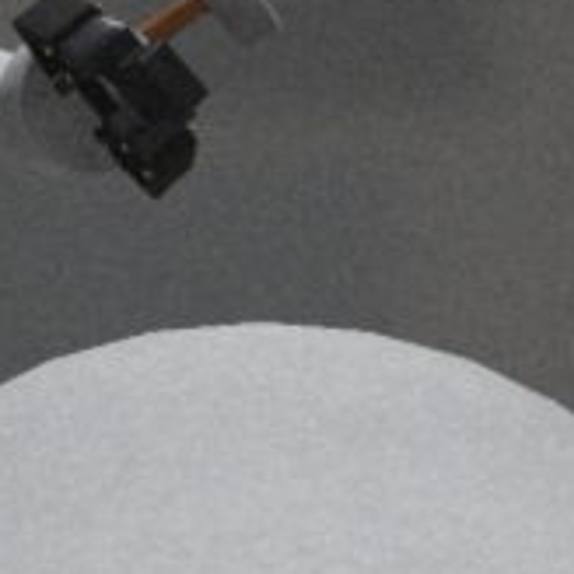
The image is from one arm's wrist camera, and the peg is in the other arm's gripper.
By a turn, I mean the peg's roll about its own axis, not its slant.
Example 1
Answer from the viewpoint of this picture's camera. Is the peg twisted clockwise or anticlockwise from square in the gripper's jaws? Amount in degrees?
Anticlockwise, 4°
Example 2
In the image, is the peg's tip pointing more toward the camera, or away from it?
Toward
